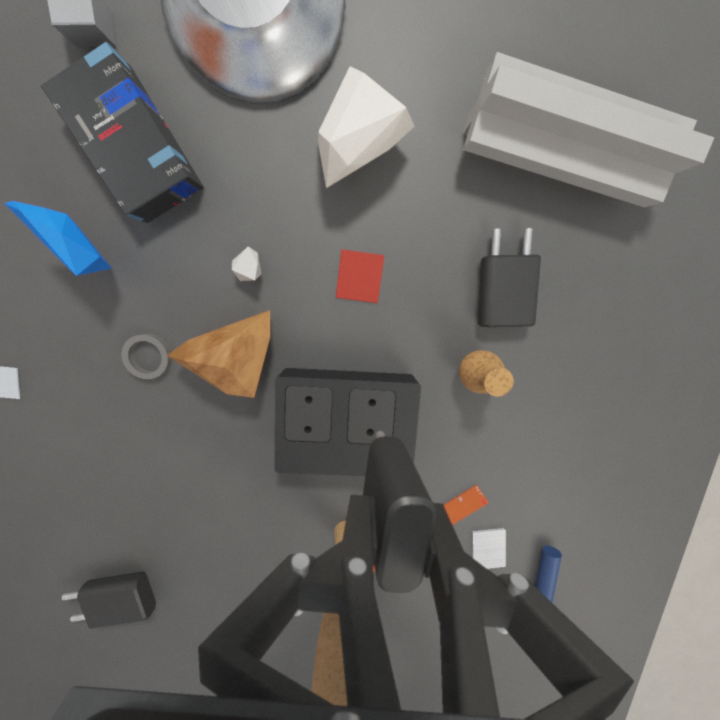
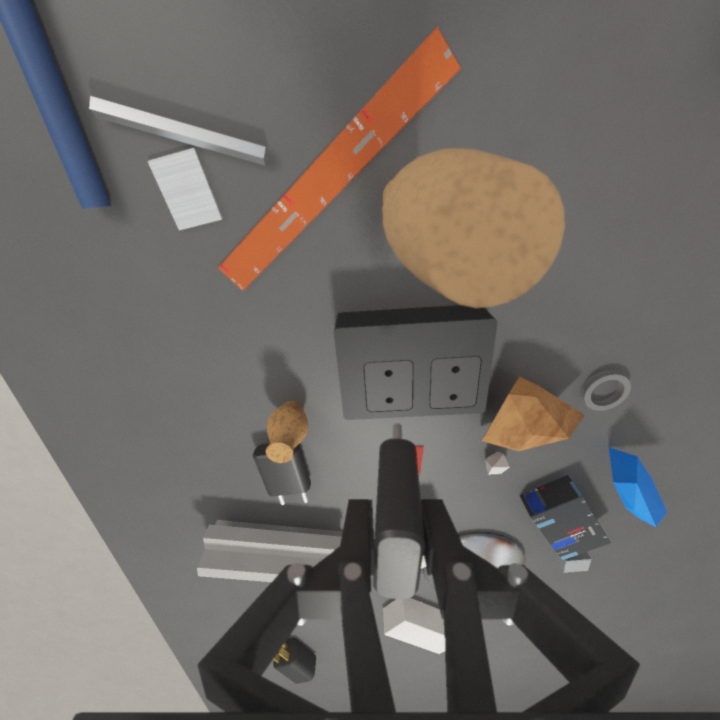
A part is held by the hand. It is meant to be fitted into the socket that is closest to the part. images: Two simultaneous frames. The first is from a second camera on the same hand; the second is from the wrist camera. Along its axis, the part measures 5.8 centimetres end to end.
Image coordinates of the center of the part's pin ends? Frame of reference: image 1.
(376, 453)

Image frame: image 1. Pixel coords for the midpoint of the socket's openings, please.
(371, 417)

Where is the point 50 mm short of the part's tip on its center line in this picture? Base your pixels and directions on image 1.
(401, 530)

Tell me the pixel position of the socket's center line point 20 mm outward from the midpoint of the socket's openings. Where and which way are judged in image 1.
(373, 430)

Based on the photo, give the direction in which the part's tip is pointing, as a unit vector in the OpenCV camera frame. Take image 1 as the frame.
[-0.11, -0.23, 0.97]

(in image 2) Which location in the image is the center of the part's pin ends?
(396, 442)

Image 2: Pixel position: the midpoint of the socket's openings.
(389, 387)

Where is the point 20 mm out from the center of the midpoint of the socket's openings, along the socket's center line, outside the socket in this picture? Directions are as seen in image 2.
(391, 407)

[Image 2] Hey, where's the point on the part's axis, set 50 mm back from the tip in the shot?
(397, 545)

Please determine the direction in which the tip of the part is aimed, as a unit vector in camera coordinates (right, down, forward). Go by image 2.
[0.09, -0.46, 0.88]

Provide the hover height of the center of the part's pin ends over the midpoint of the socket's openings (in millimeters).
46 mm

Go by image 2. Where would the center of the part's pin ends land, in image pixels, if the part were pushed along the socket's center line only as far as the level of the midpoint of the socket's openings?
(389, 387)

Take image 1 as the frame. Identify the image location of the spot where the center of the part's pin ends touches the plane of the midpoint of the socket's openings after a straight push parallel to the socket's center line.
(371, 417)

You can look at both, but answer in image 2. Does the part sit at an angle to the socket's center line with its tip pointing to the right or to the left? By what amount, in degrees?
Right, 5°

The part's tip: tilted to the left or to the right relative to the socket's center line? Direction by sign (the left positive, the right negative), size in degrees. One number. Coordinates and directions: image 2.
-5

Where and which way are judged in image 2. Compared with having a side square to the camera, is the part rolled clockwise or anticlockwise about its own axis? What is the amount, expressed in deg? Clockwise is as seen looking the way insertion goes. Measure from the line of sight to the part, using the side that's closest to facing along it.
Clockwise, 3°

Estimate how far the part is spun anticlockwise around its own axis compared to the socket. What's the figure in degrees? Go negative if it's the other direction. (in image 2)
-4

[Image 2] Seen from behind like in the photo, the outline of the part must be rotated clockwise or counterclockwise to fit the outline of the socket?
counterclockwise

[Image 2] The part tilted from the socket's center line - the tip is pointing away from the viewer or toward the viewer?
Away

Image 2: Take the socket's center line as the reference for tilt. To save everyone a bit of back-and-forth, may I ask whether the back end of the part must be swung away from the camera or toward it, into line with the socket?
Away
